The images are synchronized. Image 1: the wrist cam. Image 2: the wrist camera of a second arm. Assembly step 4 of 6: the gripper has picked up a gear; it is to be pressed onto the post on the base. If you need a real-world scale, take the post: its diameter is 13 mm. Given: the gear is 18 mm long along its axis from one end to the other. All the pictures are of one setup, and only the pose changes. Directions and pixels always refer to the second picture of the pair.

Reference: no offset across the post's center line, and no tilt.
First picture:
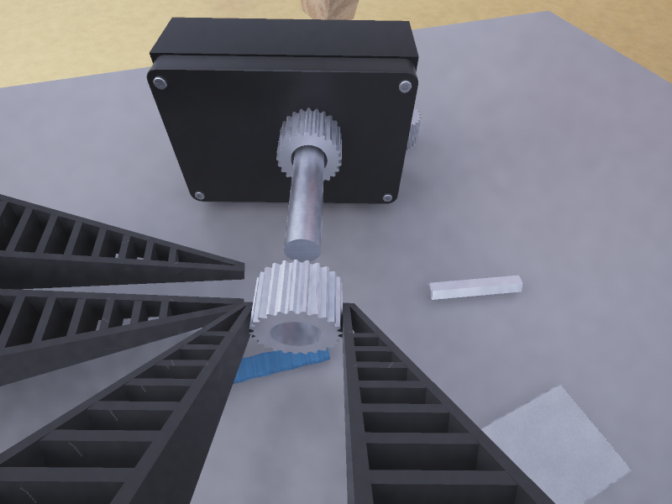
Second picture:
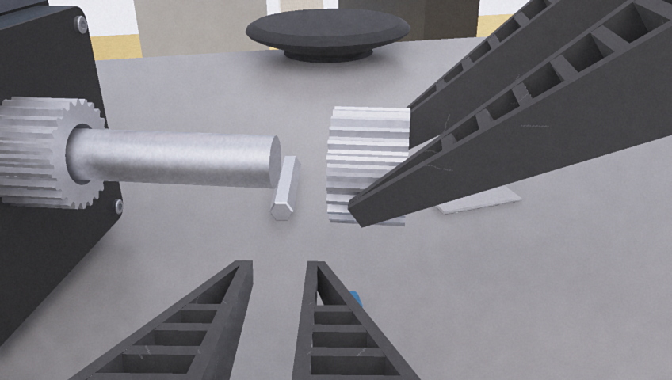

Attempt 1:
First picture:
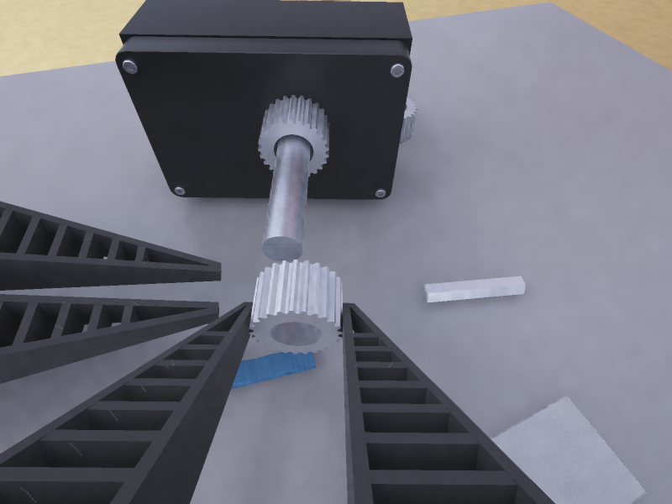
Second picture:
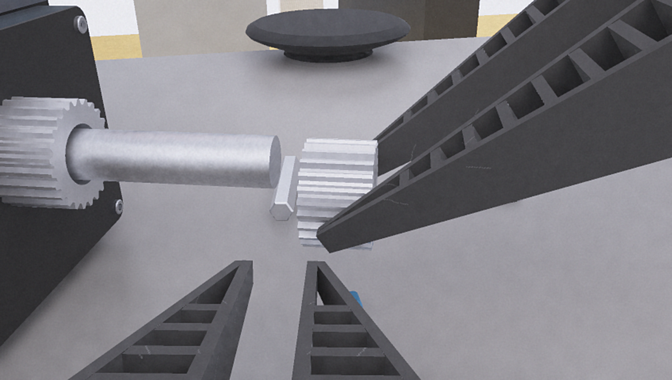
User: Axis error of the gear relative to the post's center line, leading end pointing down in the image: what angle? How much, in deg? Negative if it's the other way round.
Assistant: 0
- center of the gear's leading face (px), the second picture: (306, 192)
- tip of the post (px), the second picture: (275, 162)
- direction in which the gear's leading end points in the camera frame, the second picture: [-0.99, -0.05, 0.12]
